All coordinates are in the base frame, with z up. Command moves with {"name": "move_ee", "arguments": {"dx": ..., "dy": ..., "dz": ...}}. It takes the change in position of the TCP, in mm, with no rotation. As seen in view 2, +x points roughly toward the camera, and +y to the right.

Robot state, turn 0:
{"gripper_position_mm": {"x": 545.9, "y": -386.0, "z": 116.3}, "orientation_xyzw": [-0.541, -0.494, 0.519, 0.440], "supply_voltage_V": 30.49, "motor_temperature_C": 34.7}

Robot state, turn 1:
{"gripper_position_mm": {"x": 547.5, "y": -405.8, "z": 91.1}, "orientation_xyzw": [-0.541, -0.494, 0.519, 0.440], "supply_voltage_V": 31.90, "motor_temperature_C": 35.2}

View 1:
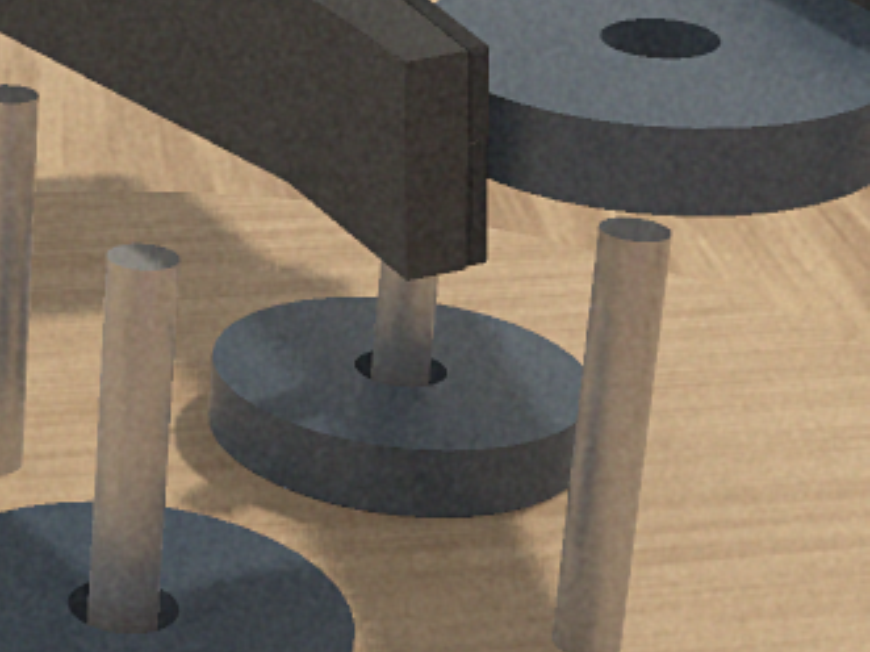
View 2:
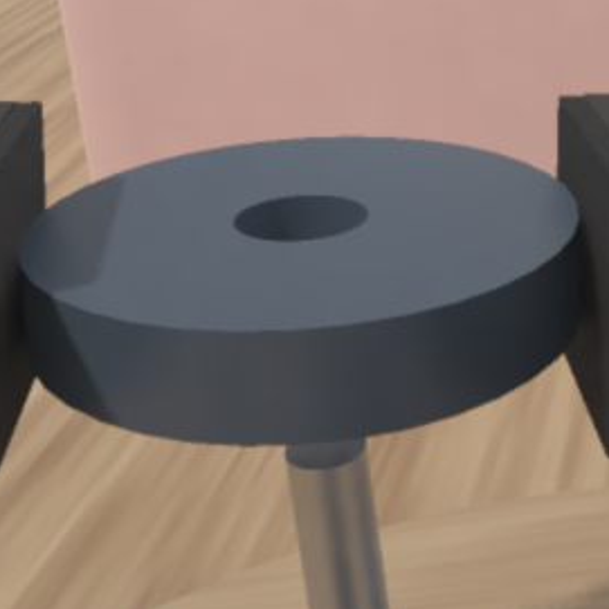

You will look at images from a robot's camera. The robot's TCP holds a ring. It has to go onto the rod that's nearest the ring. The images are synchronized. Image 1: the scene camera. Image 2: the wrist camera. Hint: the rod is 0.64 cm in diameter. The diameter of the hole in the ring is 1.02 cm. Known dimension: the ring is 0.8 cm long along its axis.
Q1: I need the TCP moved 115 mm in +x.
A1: {"name": "move_ee", "arguments": {"dx": 115.0, "dy": 0.0, "dz": 0.0}}
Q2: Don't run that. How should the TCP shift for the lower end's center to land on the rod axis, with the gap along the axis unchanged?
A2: {"name": "move_ee", "arguments": {"dx": 1.0, "dy": 0.0, "dz": 0.0}}
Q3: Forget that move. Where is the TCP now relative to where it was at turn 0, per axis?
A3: {"x": 1.6, "y": -19.8, "z": -25.2}
